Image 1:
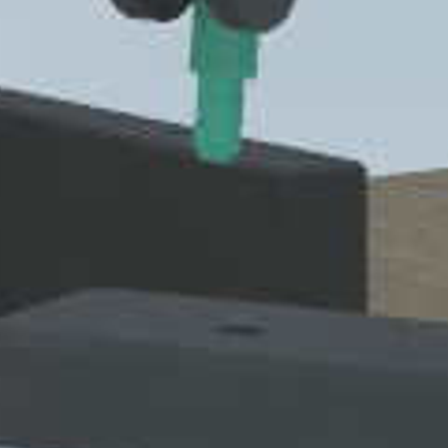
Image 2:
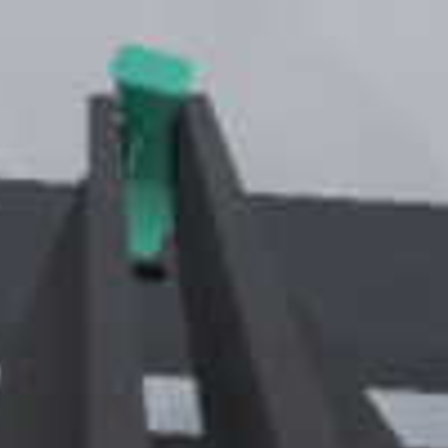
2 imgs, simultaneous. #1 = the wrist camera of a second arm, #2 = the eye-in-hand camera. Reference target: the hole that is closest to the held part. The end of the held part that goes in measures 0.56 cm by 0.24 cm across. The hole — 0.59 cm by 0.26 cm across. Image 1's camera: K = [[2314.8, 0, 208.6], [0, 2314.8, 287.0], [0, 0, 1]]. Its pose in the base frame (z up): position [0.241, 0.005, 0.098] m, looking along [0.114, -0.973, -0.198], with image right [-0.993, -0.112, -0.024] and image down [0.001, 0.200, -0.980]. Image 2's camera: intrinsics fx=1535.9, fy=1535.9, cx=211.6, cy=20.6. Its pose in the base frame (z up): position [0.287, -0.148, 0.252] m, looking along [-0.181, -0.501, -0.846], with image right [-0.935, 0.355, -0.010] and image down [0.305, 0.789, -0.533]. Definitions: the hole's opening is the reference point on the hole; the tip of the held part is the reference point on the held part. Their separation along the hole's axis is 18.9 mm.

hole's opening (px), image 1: [240, 330]
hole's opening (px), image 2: [147, 272]
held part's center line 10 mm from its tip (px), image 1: [223, 63]
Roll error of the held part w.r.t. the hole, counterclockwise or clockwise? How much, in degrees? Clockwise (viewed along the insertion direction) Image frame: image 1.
Unclear from this view: somewhere between 27° clockwise and 2° counterclockwise. A closer look or another angle would help.
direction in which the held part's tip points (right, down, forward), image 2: [-0.07, 0.59, 0.81]
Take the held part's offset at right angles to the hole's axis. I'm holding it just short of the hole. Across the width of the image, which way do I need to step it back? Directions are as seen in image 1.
To the right.
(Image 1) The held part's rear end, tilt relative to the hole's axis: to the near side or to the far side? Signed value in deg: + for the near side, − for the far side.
-1
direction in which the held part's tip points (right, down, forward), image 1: [-0.08, 0.98, 0.17]
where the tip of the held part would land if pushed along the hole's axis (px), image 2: [146, 303]
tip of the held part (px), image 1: [215, 160]
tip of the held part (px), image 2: [139, 249]
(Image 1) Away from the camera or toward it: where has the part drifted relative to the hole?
Toward it
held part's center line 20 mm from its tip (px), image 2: [144, 173]
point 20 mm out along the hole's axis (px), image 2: [140, 213]
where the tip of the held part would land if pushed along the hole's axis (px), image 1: [219, 339]
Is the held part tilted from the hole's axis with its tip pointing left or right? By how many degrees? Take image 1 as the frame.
left, 6°
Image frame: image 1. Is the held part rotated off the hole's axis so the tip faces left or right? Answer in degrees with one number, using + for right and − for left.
-6
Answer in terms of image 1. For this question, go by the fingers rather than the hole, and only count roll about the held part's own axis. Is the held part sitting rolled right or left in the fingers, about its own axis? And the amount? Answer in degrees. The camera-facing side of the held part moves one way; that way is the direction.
Unclear from this view: probably between 42° left and 13° left. I'd look again from closer, or from another side.
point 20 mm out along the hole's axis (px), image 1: [236, 144]
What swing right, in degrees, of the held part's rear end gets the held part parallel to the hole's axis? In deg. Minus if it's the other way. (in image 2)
-5
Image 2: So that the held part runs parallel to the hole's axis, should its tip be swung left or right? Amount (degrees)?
right, 5°
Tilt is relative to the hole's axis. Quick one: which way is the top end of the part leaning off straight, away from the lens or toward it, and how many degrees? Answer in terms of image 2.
Away from the lens, 3°
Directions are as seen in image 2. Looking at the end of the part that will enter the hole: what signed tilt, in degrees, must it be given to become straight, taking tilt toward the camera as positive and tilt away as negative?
-3°
